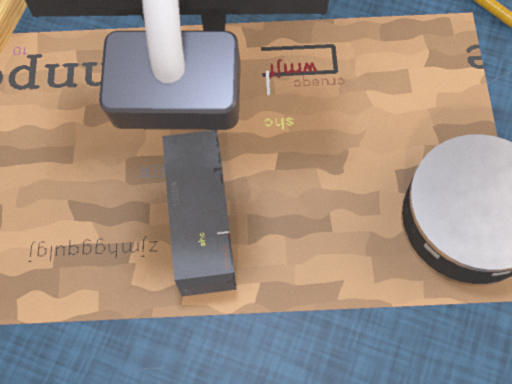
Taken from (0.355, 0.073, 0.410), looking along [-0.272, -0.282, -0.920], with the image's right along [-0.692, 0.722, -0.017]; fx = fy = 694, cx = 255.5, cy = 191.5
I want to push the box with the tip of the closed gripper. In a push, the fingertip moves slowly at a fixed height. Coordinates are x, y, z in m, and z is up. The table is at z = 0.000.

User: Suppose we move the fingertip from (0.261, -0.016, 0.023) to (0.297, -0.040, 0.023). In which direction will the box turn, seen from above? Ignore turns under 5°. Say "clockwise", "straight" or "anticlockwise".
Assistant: clockwise
